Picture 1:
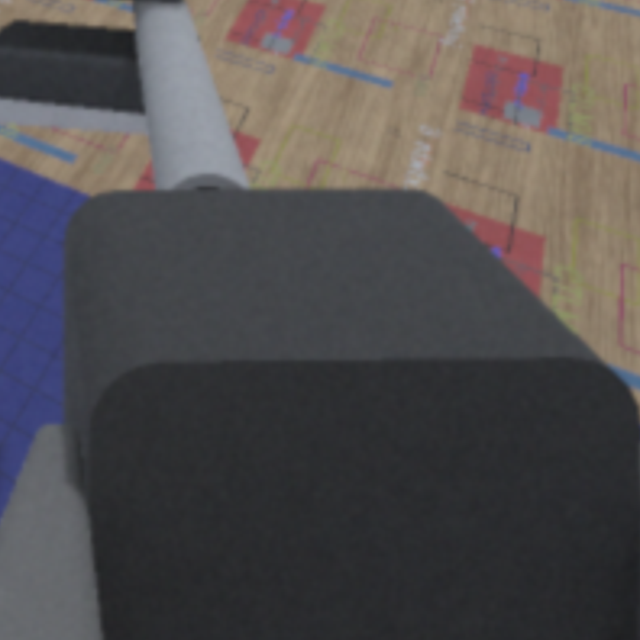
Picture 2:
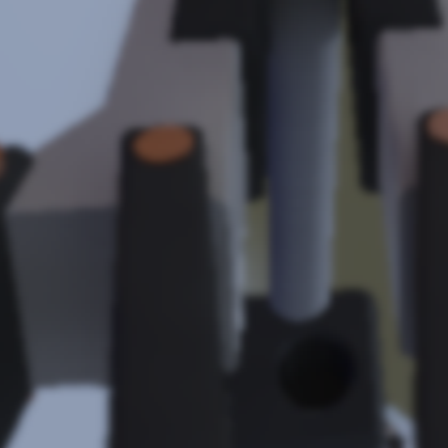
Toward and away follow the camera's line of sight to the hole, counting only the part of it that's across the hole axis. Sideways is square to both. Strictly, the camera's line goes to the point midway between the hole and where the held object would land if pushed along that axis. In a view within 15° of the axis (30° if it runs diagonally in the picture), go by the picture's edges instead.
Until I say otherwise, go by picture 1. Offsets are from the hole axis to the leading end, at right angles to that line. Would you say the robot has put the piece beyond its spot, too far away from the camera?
Yes

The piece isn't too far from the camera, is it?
Yes, it is.

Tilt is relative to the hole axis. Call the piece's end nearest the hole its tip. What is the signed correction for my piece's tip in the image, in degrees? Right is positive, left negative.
6°

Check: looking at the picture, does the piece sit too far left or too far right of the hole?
Too far right

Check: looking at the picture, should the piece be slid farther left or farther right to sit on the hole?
Farther left

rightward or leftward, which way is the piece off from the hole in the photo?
rightward
